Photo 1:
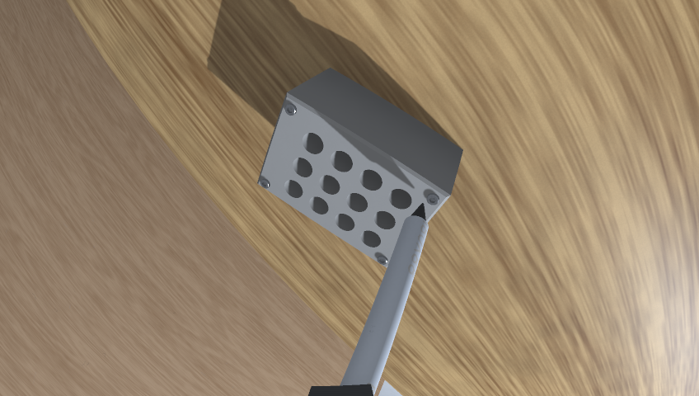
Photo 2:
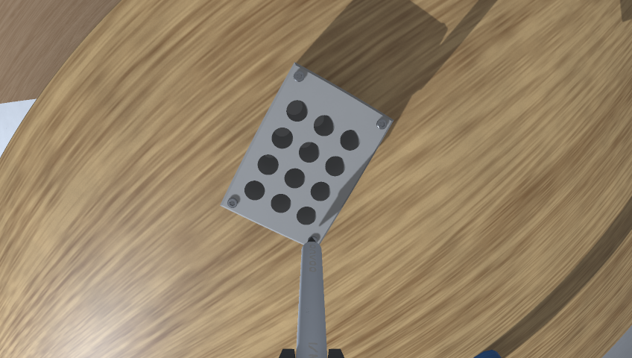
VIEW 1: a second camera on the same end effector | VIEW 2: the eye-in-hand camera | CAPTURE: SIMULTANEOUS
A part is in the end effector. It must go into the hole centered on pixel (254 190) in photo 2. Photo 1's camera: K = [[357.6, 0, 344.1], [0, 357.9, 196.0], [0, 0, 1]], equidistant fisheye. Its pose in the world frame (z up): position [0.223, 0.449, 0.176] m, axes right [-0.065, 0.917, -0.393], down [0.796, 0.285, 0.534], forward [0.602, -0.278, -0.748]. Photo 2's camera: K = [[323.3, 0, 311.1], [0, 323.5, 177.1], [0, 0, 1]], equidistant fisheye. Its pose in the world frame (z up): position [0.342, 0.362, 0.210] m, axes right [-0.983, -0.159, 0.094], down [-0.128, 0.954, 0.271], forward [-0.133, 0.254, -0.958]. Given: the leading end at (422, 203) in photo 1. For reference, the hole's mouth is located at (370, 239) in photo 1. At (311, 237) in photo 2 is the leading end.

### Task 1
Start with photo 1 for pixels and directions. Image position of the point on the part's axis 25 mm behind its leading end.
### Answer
(409, 245)
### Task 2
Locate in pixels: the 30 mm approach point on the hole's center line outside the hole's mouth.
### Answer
(347, 280)
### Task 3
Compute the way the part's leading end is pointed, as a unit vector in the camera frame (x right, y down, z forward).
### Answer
[0.36, -0.61, 0.70]
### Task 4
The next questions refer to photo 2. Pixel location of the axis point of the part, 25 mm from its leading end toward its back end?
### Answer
(311, 262)
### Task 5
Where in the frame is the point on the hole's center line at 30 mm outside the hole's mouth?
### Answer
(249, 211)
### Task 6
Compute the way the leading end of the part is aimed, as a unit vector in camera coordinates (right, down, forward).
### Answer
[0.00, -0.30, 0.95]
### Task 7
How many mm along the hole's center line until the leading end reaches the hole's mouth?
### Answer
4.1 mm
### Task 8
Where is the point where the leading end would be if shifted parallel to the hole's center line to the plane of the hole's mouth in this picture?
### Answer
(310, 234)
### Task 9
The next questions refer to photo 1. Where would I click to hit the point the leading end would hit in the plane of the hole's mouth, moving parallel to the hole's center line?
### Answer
(424, 198)
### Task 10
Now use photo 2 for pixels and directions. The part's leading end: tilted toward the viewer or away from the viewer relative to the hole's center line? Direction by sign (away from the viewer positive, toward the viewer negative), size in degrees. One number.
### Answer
-2
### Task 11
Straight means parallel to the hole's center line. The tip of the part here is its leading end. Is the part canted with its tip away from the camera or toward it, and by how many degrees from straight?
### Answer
Tip toward the camera, 2°
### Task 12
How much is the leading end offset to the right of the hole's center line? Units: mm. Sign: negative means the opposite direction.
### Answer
29.8
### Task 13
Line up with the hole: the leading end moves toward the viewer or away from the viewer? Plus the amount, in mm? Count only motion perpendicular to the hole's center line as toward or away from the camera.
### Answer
26.8 mm toward
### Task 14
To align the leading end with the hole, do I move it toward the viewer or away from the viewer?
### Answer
Toward
